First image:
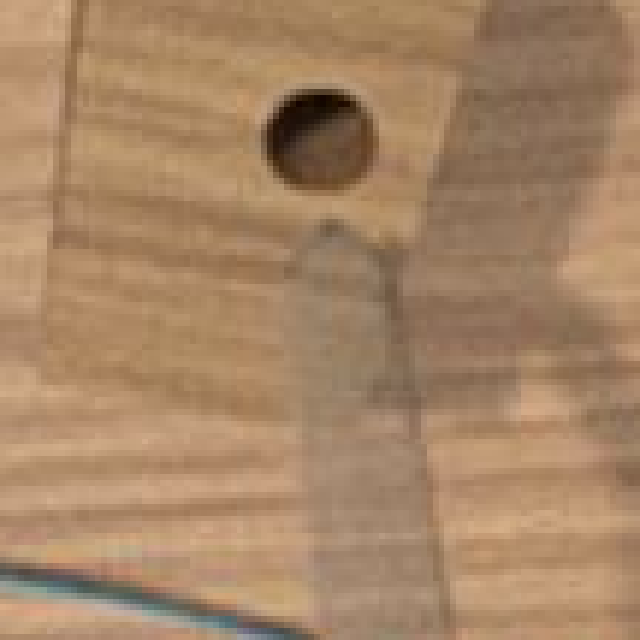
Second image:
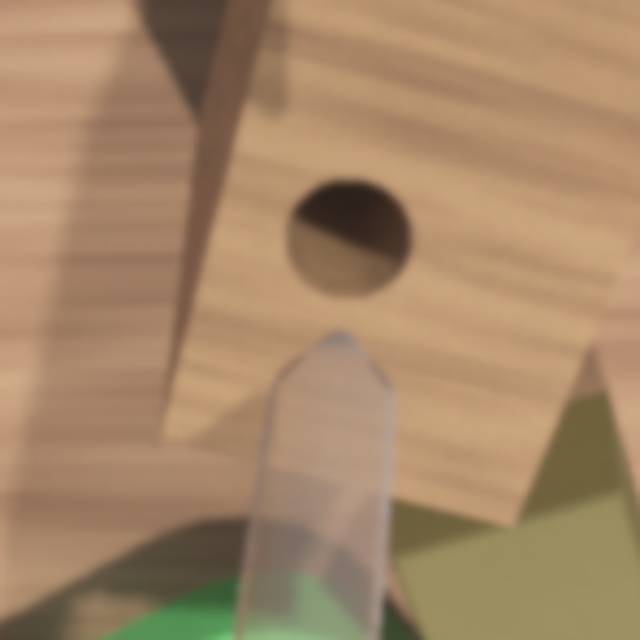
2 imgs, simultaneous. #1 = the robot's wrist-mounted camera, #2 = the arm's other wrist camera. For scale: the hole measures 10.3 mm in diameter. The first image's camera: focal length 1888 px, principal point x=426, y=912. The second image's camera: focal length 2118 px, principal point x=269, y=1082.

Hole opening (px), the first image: x=320, y=142
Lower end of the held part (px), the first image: x=331, y=231
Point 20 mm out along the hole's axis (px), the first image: x=327, y=280
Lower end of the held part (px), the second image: x=339, y=343
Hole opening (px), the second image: x=348, y=239
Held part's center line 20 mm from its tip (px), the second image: x=321, y=501
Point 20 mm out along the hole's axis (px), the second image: x=345, y=375
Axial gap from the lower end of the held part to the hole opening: 14 mm
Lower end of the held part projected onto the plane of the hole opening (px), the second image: x=341, y=247
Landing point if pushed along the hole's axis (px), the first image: x=326, y=134

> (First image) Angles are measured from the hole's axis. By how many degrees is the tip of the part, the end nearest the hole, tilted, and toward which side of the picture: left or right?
3° to the left

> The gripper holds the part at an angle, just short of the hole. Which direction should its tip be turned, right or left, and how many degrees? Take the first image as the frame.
Right, 3 degrees
